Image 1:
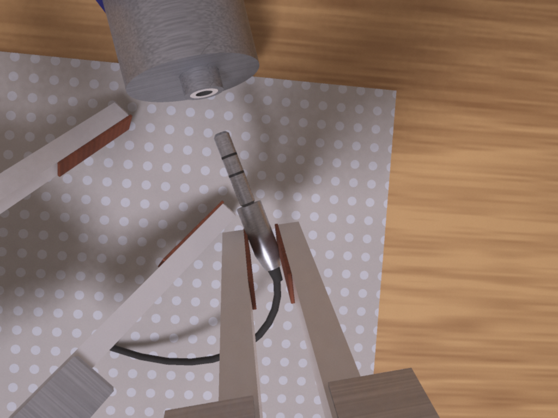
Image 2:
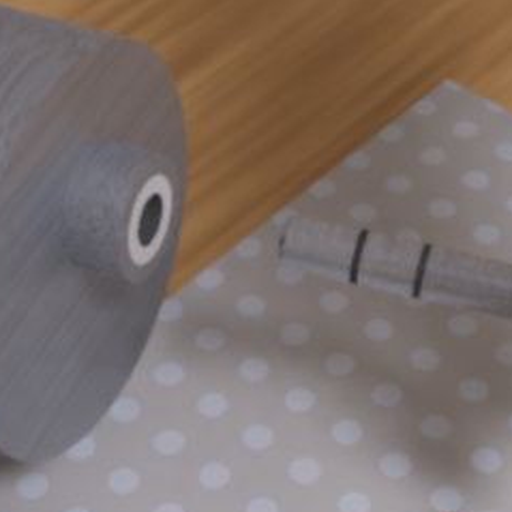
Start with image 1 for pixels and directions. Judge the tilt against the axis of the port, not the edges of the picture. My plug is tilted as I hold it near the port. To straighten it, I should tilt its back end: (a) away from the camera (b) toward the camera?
b

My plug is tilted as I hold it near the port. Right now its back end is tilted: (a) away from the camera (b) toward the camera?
a

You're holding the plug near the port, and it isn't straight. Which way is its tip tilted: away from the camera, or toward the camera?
toward

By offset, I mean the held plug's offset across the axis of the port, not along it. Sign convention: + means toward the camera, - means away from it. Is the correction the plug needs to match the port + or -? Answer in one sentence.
The correction is -.

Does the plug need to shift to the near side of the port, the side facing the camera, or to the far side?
far

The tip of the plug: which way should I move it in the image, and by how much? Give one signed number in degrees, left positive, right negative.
-7°

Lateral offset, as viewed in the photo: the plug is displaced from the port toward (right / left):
Right

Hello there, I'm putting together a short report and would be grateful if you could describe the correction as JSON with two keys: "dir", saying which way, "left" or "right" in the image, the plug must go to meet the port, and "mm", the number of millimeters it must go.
{"dir": "left", "mm": 2}
